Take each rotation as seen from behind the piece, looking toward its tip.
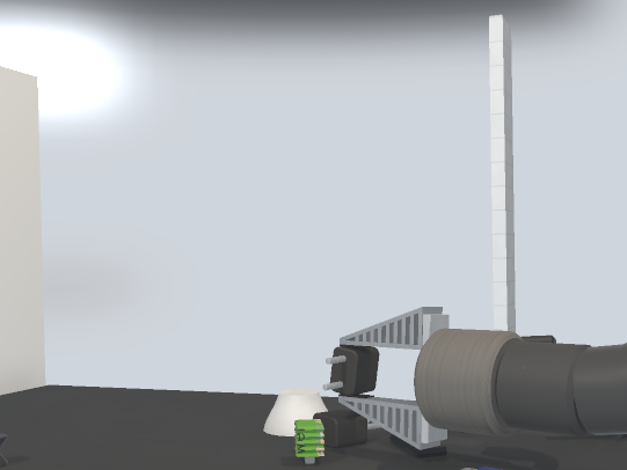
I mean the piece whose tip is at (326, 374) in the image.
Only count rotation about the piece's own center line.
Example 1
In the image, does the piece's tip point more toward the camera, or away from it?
Toward
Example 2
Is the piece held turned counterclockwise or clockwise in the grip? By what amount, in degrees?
Counterclockwise, 9 degrees
